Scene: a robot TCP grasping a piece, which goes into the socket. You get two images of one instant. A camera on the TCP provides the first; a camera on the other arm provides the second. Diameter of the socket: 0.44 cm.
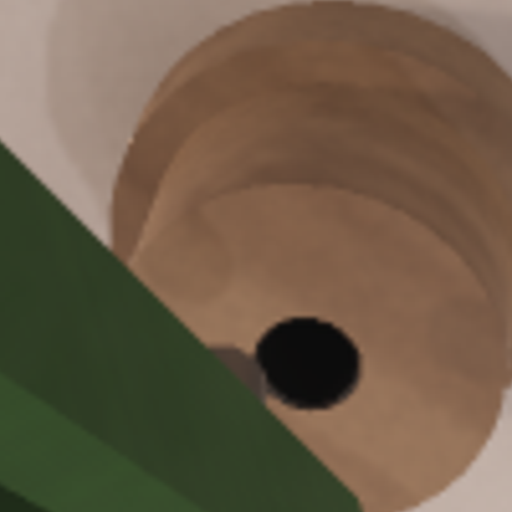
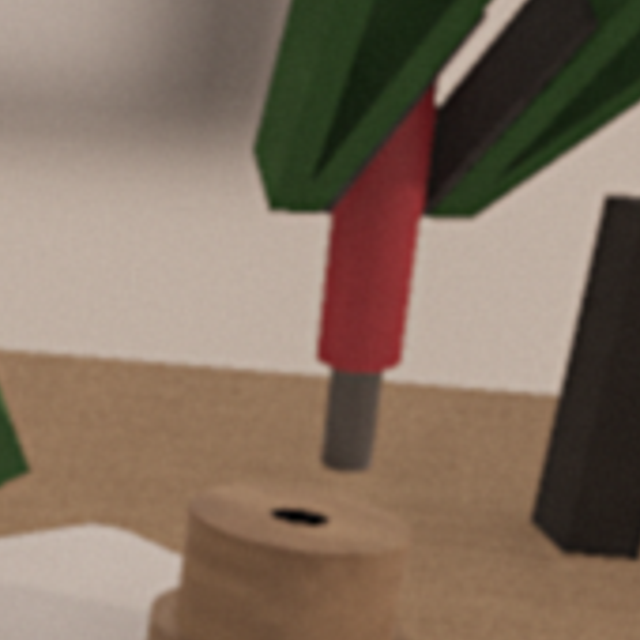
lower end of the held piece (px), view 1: [222, 386]
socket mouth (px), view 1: [307, 364]
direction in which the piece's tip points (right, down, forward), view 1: [0.04, -0.50, 0.86]
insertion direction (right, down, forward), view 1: [0.10, -0.63, 0.77]
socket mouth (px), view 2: [299, 516]
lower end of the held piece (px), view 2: [345, 463]
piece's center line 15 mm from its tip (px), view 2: [368, 276]
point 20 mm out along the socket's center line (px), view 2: [342, 268]
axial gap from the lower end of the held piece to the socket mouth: 5.5 mm
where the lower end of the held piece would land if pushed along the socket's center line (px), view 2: [333, 530]
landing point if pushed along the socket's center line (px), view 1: [242, 318]
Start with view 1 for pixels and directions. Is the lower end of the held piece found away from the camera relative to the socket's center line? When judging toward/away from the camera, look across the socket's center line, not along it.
no
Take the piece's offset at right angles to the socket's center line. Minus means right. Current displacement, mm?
3.3 mm
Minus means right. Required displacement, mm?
-3.3 mm
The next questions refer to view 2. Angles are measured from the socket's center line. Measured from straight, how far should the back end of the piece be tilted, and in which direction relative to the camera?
9°, away from the camera
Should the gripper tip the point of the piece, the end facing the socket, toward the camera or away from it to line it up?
Toward the camera
